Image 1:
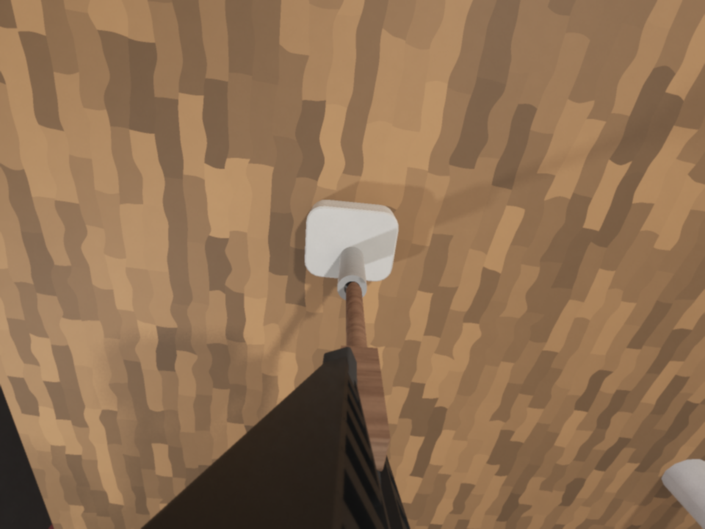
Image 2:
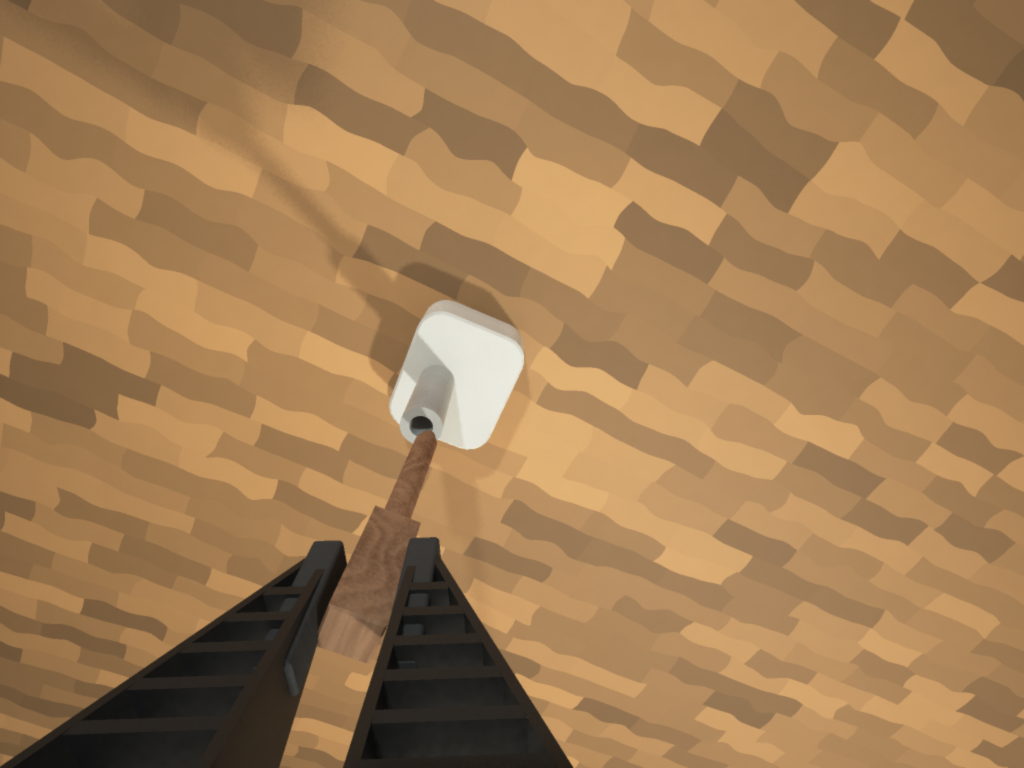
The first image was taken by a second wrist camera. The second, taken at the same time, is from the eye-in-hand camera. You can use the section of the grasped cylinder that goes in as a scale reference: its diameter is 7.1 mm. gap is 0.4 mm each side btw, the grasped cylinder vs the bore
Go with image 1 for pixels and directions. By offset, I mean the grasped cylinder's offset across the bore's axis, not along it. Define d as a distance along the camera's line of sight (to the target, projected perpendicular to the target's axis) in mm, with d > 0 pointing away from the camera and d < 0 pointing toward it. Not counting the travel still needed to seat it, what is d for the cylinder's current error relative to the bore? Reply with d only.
-3.2
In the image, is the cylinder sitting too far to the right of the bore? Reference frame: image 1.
Yes
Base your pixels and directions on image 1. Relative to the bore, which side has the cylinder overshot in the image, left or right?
Right
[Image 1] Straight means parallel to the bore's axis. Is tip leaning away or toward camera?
toward
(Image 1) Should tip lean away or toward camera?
away
